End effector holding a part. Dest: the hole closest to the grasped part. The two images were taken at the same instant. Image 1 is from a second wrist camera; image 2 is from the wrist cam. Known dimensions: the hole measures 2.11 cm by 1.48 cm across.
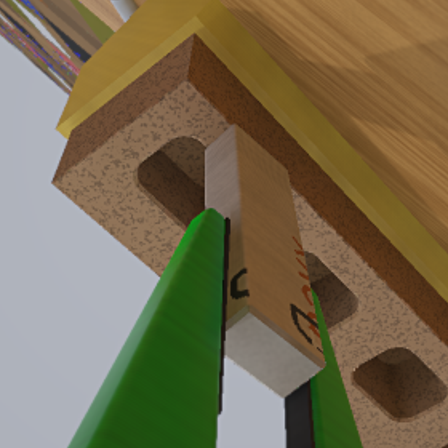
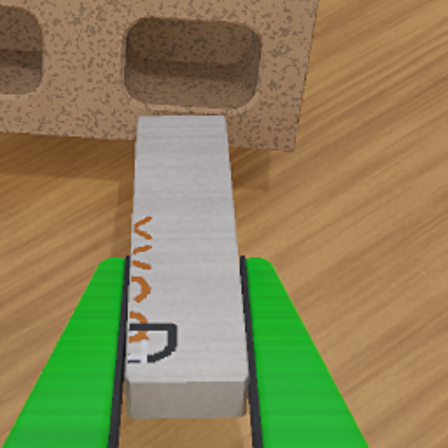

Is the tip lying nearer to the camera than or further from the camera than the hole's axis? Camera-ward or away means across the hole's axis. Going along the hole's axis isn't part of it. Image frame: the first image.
Nearer
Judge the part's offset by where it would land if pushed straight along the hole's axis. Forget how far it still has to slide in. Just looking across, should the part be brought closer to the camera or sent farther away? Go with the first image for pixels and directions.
farther away
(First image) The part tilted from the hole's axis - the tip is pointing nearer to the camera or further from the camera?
Further
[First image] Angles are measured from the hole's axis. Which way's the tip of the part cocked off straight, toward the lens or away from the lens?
Away
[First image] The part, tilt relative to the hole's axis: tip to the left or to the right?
Left
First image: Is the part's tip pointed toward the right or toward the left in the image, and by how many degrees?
Toward the left, 3°
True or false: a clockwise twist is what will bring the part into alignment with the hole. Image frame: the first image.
True
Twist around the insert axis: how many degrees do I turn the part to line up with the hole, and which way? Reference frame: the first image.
4°, clockwise
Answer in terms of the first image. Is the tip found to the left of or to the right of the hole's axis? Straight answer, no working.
Right
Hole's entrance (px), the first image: [195, 189]
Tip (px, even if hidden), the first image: [246, 159]
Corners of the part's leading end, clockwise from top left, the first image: [208, 149], [234, 125], [284, 169], [258, 192]
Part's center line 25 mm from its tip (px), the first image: [254, 235]
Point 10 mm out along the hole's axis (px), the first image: [191, 221]
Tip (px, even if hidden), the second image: [181, 133]
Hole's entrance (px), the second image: [192, 67]
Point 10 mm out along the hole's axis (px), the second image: [192, 97]
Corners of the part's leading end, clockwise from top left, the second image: [141, 117], [221, 116], [220, 149], [142, 150]
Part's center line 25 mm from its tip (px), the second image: [183, 238]
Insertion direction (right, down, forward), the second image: [0.00, -0.52, 0.85]
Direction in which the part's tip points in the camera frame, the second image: [-0.02, -0.60, 0.80]
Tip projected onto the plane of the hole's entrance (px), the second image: [181, 131]
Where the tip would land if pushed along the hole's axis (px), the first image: [246, 158]
